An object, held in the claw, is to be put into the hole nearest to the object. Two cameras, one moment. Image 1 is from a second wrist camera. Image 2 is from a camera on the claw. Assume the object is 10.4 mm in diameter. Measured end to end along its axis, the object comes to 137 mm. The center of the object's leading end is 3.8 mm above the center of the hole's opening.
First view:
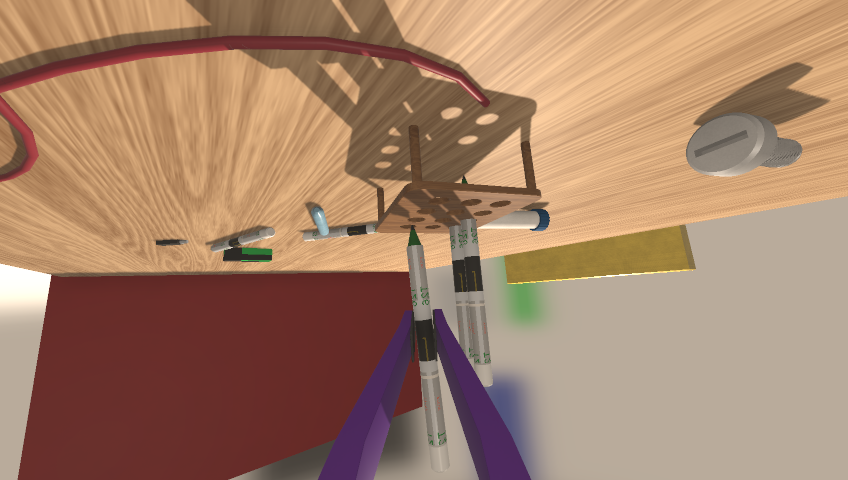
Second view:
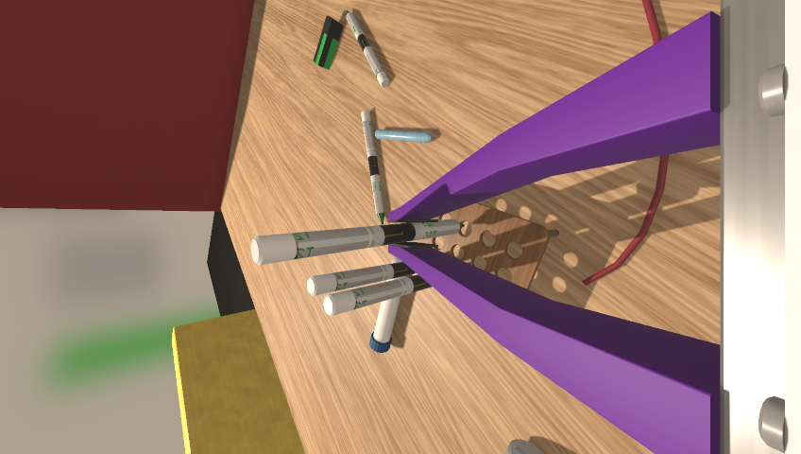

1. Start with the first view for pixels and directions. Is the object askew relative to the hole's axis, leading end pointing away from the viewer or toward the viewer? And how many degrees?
toward, 1°
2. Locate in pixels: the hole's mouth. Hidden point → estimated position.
(416, 219)
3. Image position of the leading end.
(412, 225)
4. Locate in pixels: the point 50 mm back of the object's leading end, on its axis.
(421, 306)
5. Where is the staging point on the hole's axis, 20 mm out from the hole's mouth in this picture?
(418, 251)
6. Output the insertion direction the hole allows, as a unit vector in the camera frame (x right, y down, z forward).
[-0.07, -0.98, 0.18]
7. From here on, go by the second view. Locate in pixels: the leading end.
(464, 225)
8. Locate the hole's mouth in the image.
(464, 228)
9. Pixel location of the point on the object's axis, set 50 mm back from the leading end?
(417, 230)
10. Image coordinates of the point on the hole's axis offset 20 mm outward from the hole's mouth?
(448, 229)
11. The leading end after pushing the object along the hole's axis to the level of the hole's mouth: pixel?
(467, 225)
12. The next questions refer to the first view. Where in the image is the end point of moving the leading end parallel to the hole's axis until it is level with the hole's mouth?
(411, 219)
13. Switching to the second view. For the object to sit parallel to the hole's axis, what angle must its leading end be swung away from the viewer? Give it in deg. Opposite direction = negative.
1
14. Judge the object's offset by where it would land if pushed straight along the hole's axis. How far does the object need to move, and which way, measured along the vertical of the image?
2.6 mm toward the bottom
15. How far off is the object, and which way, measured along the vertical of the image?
2.6 mm toward the top
